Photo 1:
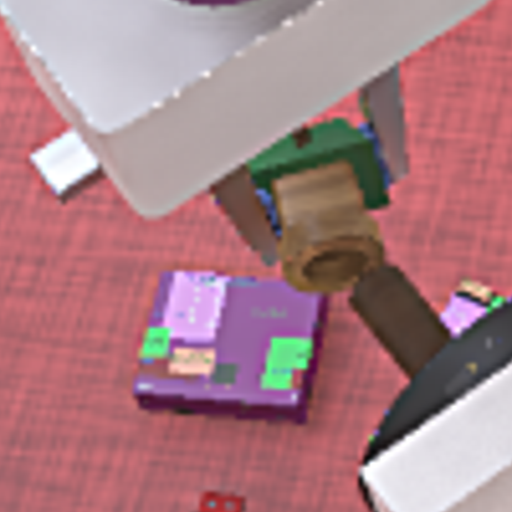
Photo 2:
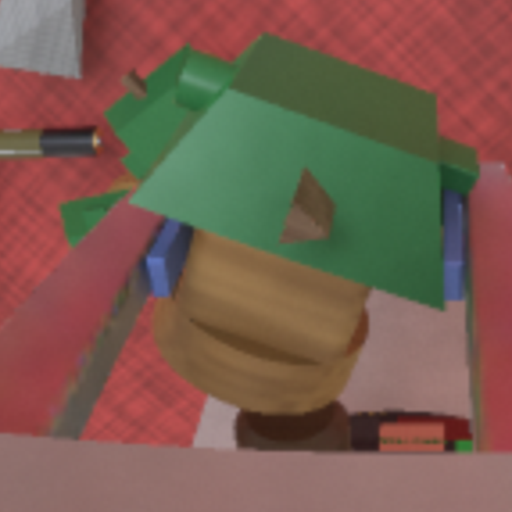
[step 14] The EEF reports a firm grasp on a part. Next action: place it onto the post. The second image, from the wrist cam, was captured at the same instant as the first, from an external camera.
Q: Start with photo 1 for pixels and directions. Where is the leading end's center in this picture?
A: [335, 266]

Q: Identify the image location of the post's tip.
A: [370, 282]

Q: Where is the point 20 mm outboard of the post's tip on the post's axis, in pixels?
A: [330, 231]

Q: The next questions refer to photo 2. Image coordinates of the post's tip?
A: [290, 412]

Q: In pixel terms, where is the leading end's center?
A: [251, 344]

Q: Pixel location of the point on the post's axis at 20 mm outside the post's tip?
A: [276, 296]

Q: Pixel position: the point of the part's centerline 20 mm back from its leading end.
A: [293, 224]

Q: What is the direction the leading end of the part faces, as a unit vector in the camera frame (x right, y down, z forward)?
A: [-0.37, 0.86, 0.36]

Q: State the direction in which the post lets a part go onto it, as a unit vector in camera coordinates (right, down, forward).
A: [0.00, 0.91, 0.42]

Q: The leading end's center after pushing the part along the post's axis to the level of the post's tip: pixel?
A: [260, 404]

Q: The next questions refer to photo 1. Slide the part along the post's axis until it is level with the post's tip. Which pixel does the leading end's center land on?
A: [357, 294]

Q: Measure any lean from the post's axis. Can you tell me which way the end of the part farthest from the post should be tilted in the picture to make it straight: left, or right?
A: Left

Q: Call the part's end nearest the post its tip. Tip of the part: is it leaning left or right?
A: Left.

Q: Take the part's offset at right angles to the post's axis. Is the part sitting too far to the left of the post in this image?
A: Yes

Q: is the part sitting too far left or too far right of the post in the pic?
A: too far left

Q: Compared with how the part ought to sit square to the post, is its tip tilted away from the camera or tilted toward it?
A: Toward it

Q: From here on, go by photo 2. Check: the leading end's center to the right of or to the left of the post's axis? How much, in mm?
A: 4 mm left

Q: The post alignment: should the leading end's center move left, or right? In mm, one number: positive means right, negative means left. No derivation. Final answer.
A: 4
